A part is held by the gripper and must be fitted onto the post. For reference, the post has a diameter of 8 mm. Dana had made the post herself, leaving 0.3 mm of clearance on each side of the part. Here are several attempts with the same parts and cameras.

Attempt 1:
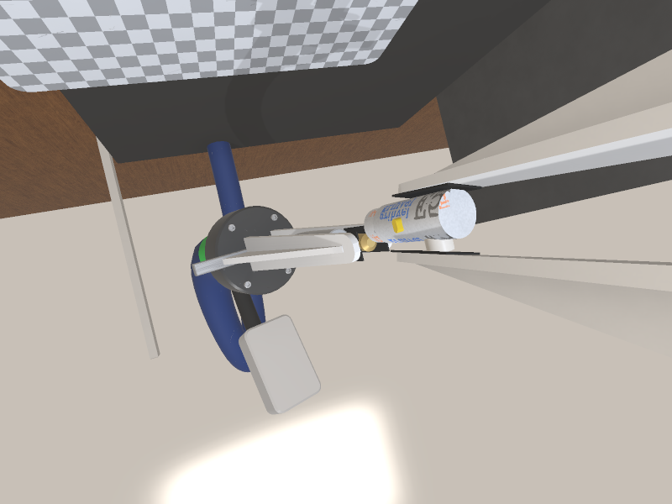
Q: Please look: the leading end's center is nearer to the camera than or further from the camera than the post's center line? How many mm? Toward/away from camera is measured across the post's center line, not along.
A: further, 4 mm
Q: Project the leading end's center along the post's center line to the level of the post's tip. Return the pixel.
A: [377, 225]

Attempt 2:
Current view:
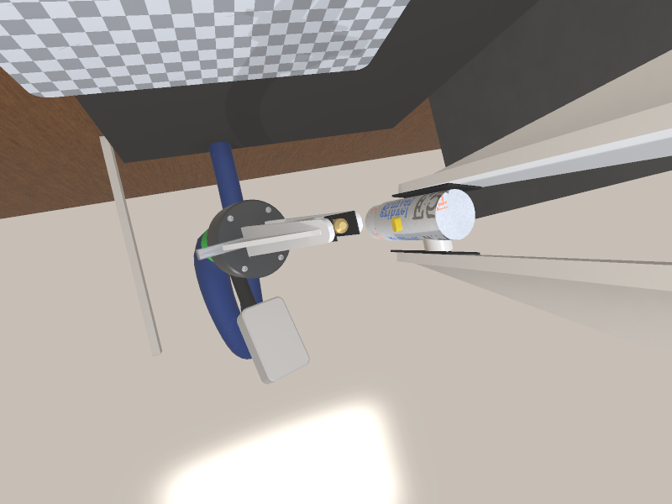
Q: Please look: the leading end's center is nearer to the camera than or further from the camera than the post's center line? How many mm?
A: 0 mm
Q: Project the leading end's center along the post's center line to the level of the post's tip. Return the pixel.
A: [342, 225]

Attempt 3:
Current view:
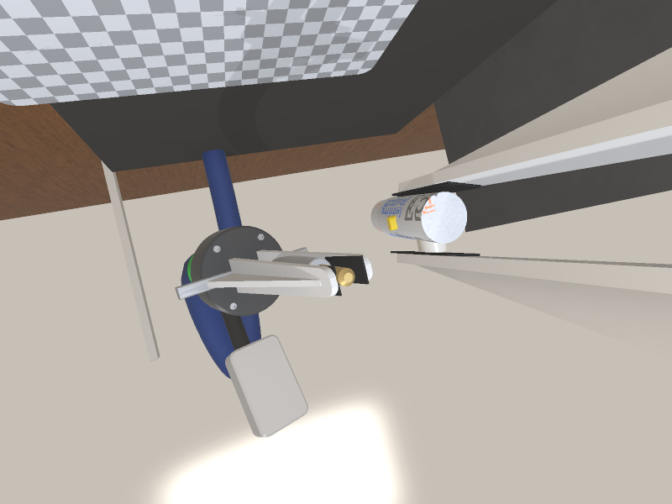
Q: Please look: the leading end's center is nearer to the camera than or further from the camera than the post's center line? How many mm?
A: further, 17 mm
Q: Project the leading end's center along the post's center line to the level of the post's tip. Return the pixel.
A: [384, 216]

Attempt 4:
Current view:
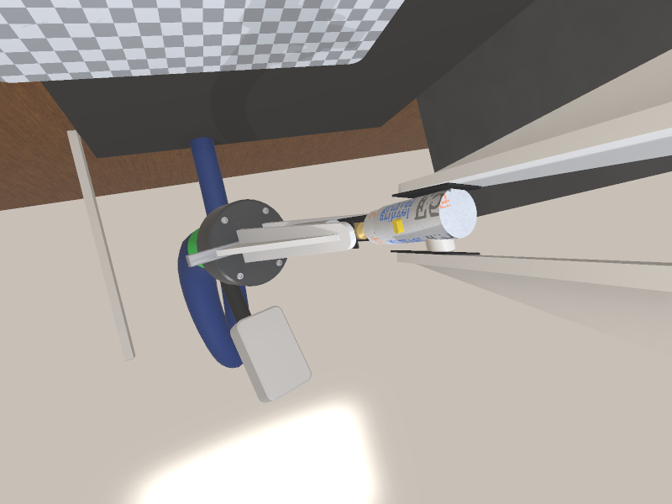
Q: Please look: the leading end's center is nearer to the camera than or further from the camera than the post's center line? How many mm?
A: nearer, 1 mm
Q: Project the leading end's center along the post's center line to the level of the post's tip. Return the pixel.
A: [364, 228]

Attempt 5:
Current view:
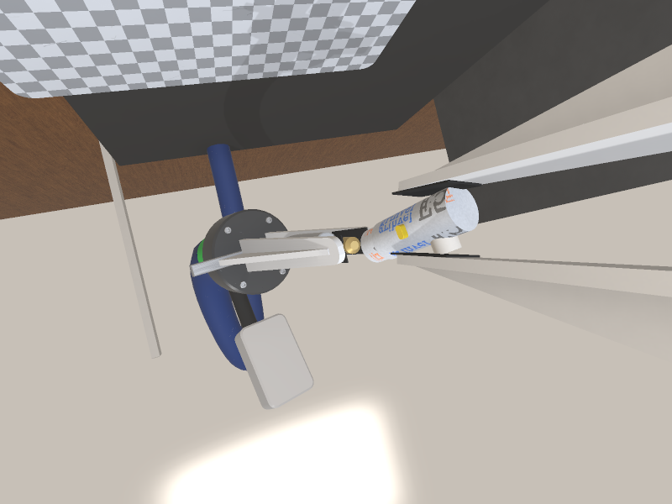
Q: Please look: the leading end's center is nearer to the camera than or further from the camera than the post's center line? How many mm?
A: further, 2 mm
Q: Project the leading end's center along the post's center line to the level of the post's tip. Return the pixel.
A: [358, 245]

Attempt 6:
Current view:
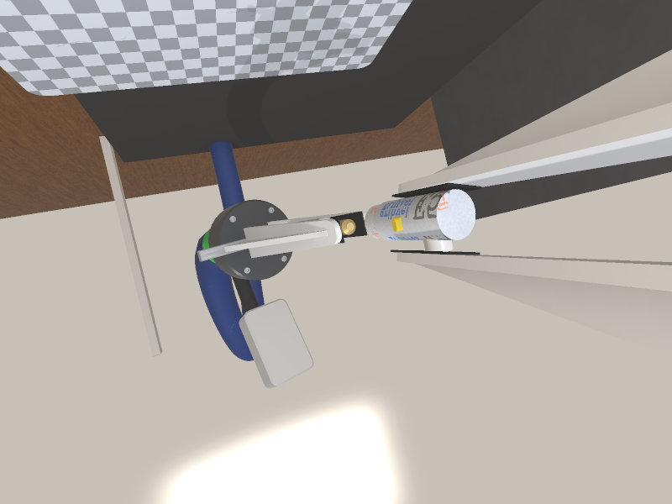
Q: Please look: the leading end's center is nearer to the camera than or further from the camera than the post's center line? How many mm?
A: nearer, 1 mm
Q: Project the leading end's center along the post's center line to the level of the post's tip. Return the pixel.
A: [348, 224]
